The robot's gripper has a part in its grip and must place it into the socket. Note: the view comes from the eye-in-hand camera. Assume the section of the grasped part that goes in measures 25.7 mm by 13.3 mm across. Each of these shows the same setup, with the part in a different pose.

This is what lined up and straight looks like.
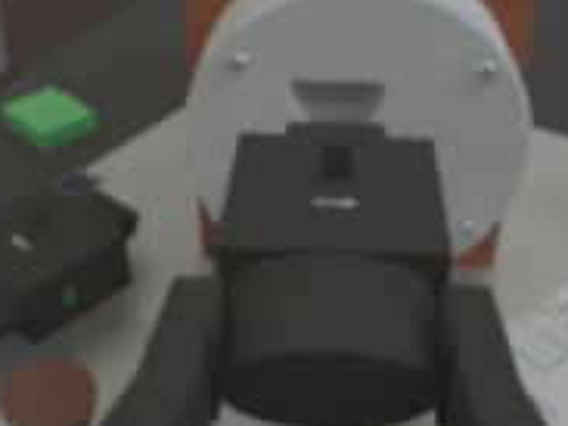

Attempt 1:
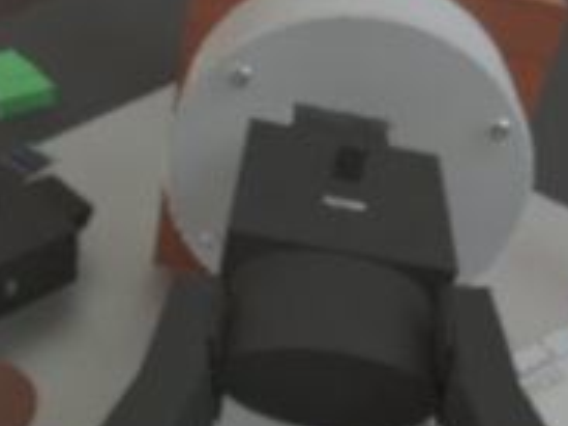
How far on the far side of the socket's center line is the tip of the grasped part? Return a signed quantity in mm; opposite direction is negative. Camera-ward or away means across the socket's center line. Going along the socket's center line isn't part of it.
0
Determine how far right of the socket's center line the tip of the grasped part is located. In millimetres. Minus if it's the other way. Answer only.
0
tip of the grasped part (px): x=335, y=143
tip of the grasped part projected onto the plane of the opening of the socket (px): x=336, y=136
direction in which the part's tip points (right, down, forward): [0.04, -0.48, 0.88]
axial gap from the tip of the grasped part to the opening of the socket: 3 mm

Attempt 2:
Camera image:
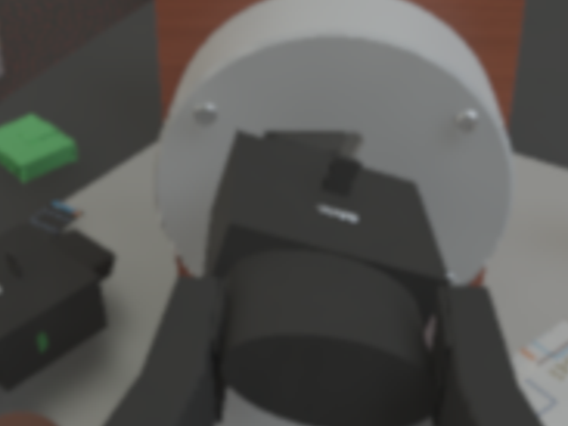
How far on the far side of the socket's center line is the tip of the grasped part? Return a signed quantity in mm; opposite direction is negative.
0
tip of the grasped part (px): x=310, y=168
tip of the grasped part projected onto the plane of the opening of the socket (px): x=310, y=155
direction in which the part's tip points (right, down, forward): [-0.05, -0.38, 0.92]
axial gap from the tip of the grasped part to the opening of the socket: 7 mm

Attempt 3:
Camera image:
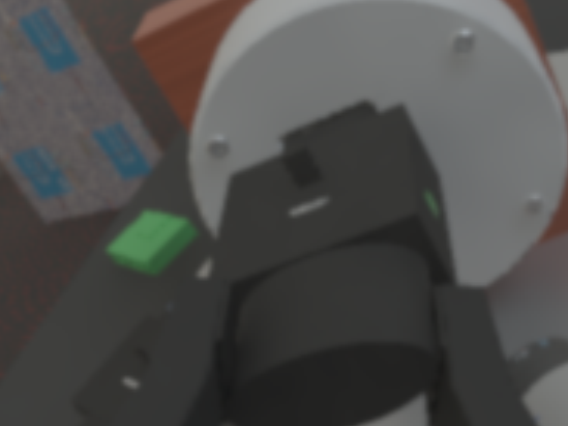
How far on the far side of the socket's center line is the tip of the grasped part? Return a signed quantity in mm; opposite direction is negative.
0
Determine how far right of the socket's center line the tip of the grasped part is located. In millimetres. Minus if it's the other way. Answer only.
0
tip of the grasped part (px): x=335, y=143
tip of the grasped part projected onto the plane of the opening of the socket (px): x=335, y=142
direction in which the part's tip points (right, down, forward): [0.04, -0.48, 0.88]
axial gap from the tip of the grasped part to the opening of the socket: 0 mm

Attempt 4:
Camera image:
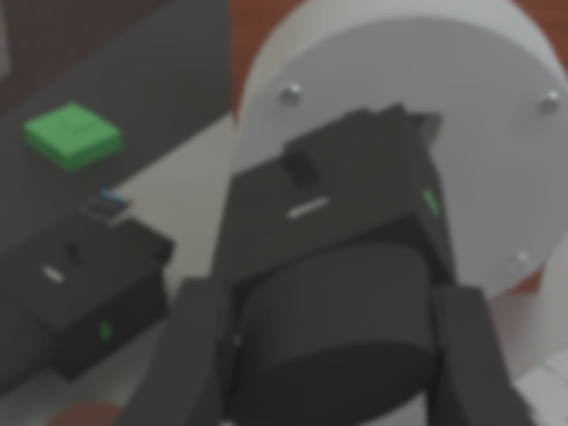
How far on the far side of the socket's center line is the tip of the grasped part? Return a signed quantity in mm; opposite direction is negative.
-4
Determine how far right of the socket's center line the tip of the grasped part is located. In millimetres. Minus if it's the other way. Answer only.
-15
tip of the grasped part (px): x=335, y=143
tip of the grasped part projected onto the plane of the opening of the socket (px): x=336, y=128
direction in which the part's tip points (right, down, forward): [0.04, -0.48, 0.88]
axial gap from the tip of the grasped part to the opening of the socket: 8 mm

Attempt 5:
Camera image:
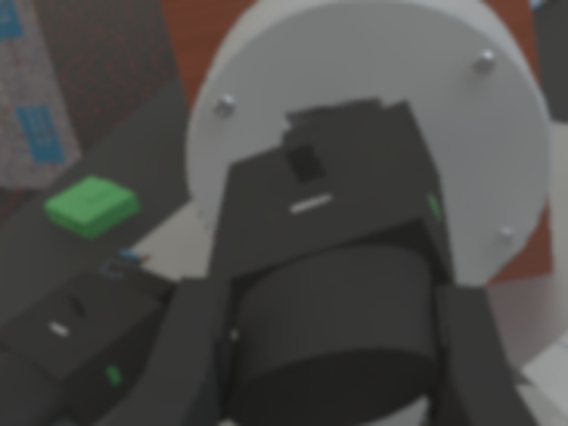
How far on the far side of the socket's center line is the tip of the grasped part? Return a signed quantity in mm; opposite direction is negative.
-2
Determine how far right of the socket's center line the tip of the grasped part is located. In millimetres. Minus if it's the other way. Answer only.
0
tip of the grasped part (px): x=335, y=134
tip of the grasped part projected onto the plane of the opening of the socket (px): x=335, y=122
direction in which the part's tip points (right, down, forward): [0.04, -0.51, 0.86]
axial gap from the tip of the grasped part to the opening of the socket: 7 mm

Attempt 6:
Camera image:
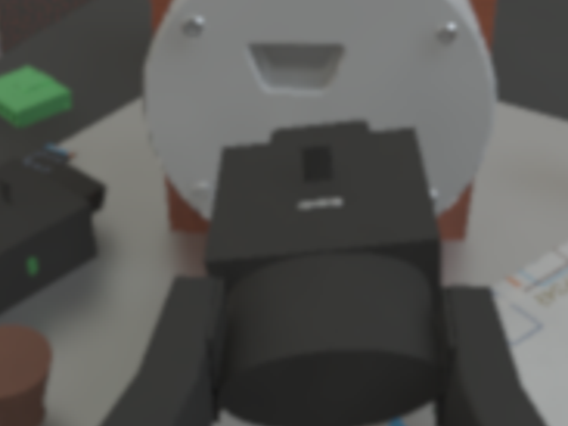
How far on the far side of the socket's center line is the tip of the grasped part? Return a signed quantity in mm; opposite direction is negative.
11
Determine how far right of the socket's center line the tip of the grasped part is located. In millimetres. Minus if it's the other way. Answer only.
9
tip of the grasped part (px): x=322, y=144
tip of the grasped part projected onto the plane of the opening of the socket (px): x=324, y=104
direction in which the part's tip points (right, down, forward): [-0.01, -0.47, 0.88]
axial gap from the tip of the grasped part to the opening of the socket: 23 mm

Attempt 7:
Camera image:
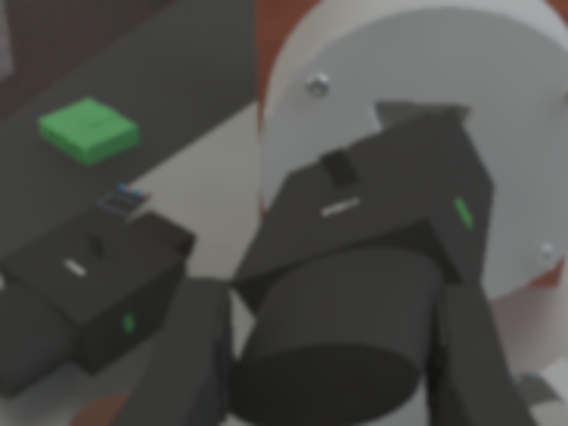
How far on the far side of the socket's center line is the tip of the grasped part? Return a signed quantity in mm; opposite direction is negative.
-2
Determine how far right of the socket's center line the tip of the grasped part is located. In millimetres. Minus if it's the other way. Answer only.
-6
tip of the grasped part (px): x=400, y=146
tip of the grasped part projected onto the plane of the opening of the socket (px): x=397, y=125
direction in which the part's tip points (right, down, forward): [0.25, -0.47, 0.85]
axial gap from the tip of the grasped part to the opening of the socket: 11 mm
